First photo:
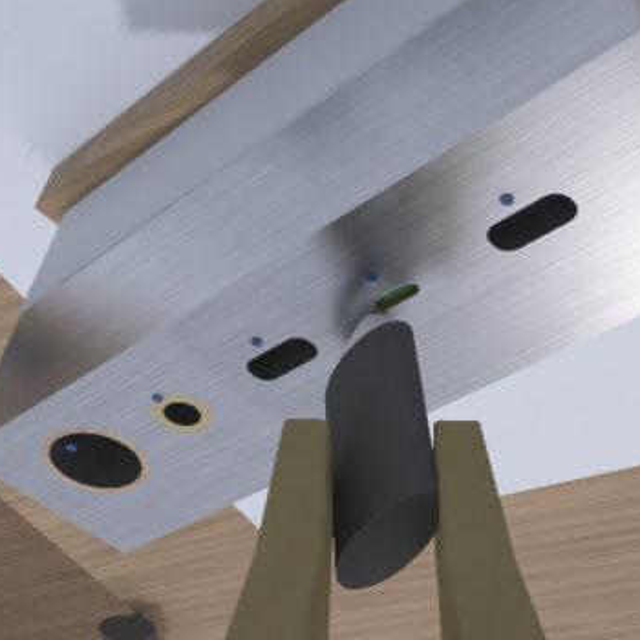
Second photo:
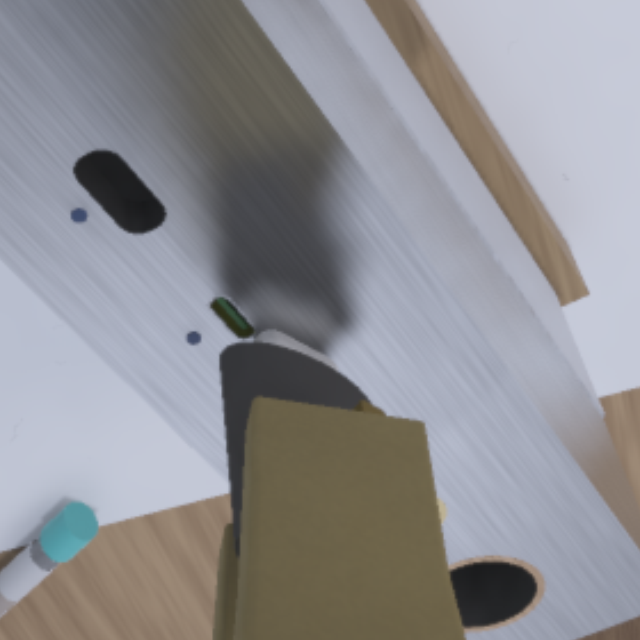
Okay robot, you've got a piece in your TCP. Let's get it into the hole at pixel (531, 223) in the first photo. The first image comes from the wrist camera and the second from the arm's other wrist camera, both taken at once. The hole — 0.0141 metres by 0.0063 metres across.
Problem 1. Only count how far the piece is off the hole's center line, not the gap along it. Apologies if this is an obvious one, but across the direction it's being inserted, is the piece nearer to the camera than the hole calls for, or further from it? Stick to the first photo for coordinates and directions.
further
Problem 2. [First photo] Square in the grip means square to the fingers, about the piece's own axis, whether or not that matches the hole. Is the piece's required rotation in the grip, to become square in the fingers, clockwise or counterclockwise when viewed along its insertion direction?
Counterclockwise
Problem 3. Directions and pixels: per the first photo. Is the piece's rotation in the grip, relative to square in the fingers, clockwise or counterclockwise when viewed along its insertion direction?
Clockwise
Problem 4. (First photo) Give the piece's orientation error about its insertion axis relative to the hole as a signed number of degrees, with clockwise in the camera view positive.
-22.5°
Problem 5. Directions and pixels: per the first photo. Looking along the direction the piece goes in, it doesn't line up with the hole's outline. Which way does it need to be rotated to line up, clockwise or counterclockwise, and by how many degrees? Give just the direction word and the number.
clockwise 22.5
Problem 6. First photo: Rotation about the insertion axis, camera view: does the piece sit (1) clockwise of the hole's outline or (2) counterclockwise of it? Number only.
2
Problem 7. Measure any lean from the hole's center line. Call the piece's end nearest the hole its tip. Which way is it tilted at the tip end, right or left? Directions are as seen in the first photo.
left
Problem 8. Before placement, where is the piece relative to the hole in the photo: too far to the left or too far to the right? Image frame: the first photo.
It's too far to the left.
